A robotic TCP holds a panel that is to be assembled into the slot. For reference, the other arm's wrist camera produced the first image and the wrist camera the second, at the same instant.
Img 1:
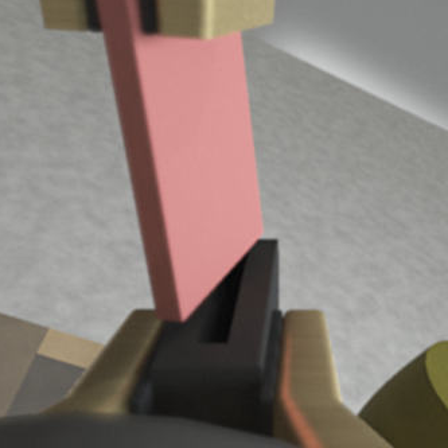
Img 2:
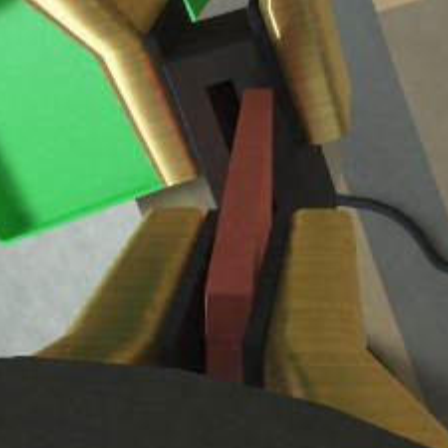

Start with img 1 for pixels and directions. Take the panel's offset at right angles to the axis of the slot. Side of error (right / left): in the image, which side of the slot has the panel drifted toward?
Left
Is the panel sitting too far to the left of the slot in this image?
Yes
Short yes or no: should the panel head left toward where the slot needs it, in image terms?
No
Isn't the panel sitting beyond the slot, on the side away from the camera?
Yes
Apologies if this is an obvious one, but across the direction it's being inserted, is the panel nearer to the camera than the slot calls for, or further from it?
further
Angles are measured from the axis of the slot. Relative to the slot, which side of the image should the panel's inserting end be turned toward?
Left
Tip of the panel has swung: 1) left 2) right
2
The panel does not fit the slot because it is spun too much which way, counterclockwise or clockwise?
clockwise
